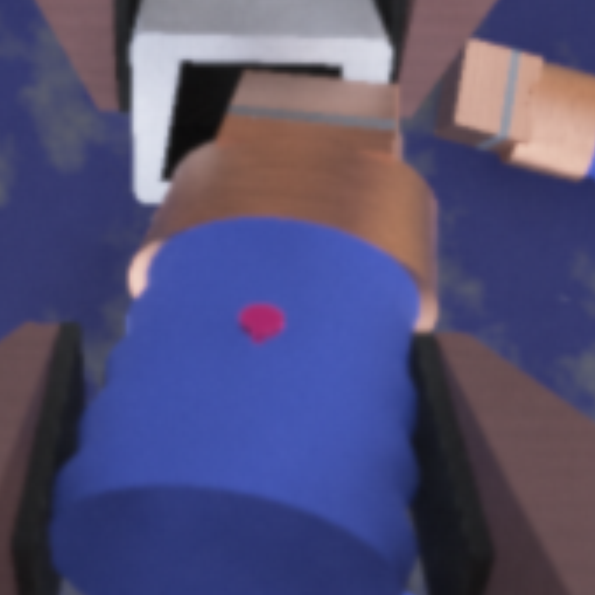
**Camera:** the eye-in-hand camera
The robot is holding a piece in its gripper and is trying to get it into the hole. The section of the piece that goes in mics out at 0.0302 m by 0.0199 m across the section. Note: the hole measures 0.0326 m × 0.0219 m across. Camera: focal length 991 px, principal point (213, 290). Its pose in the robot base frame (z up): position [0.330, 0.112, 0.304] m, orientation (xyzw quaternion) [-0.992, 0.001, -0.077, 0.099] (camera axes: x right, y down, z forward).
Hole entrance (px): (257, 125)
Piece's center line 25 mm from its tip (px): (300, 206)
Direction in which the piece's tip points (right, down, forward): [0.18, -0.55, 0.82]
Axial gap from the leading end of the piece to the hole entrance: 2.5 mm
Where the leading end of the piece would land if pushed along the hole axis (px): (315, 125)
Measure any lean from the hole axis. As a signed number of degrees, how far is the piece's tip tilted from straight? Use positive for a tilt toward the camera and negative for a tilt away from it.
-2.0°
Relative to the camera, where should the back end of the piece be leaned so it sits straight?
Away from the camera
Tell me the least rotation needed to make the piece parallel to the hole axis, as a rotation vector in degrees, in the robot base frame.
[0, 7, 7]
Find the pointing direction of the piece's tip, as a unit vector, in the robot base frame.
[0.29, 0.70, -0.66]
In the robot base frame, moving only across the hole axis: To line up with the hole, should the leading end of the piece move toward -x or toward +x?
-x
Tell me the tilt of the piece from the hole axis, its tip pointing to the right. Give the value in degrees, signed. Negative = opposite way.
9.4
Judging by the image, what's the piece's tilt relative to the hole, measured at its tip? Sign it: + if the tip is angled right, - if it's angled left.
9.4°
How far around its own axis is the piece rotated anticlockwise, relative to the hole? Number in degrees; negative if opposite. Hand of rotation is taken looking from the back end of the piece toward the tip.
0.0
